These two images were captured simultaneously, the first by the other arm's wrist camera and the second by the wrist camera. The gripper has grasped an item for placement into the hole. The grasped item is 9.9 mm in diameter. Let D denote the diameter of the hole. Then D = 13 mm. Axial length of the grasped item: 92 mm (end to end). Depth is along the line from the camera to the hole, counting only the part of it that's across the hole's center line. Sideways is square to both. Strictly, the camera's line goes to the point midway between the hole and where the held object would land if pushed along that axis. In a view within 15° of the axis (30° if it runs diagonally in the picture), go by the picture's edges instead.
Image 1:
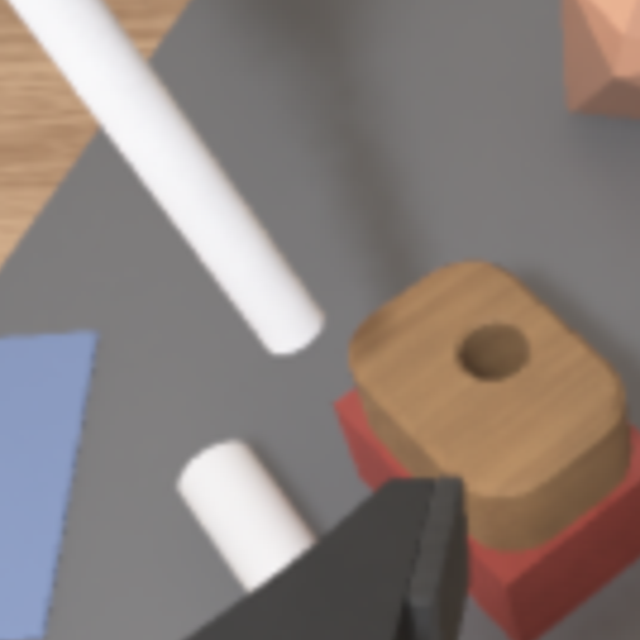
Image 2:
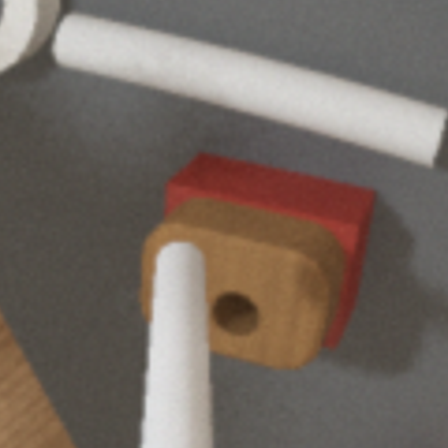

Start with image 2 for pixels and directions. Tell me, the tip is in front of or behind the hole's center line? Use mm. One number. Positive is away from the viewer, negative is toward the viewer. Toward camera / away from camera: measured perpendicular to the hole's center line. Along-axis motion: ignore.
-29.9
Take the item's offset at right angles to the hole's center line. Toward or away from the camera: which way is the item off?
Toward the camera
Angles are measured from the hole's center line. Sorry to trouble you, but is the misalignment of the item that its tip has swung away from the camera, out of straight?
Yes
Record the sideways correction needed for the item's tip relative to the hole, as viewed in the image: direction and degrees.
Right, 15°
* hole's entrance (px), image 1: [494, 348]
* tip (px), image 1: [295, 330]
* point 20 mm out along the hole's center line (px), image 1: [479, 281]
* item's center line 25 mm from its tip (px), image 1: [210, 212]
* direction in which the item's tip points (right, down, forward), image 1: [0.34, 0.69, 0.63]
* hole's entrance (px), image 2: [235, 316]
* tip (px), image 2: [180, 263]
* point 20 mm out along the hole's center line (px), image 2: [209, 355]
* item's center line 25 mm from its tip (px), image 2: [179, 314]
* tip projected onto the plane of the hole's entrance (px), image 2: [239, 194]
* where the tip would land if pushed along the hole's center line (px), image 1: [346, 466]
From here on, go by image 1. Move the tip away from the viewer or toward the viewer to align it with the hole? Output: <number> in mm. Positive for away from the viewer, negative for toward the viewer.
15.8
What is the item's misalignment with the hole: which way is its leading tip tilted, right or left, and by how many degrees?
Right, 14 degrees
